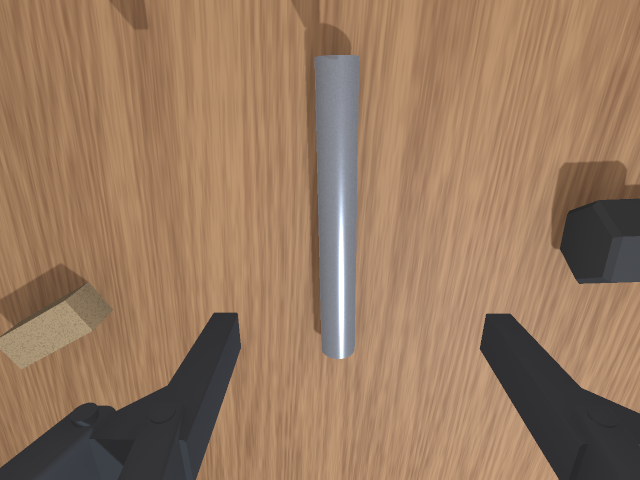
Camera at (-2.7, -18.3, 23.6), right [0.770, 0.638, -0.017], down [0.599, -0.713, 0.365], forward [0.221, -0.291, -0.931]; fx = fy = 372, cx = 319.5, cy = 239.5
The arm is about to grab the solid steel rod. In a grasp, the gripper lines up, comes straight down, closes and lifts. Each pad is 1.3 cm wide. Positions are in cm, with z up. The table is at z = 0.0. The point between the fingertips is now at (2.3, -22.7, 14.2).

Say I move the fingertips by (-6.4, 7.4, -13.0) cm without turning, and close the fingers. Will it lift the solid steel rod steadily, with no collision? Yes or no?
No

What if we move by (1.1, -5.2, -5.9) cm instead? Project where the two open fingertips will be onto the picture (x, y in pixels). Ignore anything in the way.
(222, 339) and (369, 340)

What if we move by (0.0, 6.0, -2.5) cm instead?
(366, 161) and (599, 160)

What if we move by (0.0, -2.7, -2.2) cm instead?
(211, 341) and (403, 342)

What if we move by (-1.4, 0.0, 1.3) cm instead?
(184, 329) and (464, 331)

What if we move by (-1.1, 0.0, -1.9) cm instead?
(225, 280) and (438, 280)

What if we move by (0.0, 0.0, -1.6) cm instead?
(249, 302) and (463, 303)
